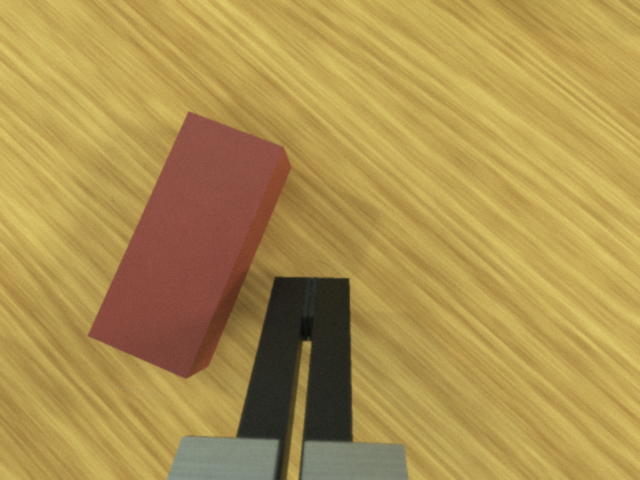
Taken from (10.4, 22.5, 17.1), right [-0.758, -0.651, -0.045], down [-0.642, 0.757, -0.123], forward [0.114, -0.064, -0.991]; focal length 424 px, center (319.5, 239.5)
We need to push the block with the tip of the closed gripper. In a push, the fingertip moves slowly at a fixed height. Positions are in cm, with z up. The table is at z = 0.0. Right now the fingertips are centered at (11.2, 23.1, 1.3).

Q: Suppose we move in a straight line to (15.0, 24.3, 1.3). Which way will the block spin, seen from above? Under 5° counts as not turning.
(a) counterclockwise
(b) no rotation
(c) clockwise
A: b

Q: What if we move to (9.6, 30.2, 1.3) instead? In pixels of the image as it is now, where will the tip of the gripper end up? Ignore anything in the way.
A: (217, 470)
